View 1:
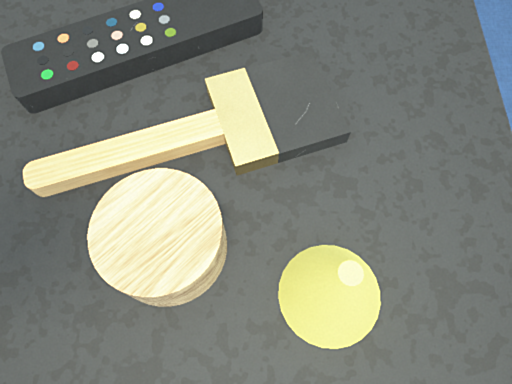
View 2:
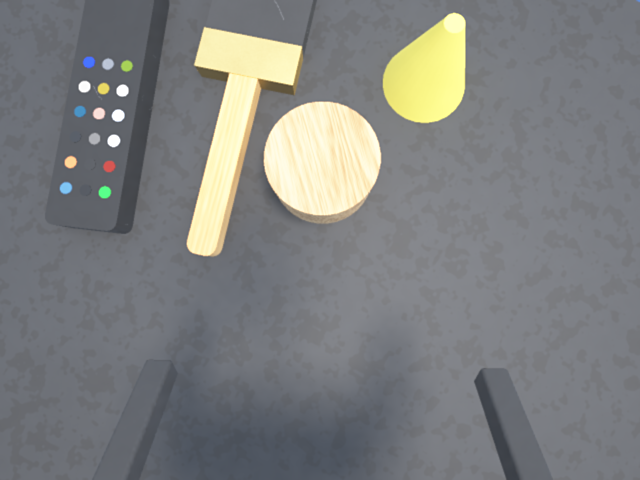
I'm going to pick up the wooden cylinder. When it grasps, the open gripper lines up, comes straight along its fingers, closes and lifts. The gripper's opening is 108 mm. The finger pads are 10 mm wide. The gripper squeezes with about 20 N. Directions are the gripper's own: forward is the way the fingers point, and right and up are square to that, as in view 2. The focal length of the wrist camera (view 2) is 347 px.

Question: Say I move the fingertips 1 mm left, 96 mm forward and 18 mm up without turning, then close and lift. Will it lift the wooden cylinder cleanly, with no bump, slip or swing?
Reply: No
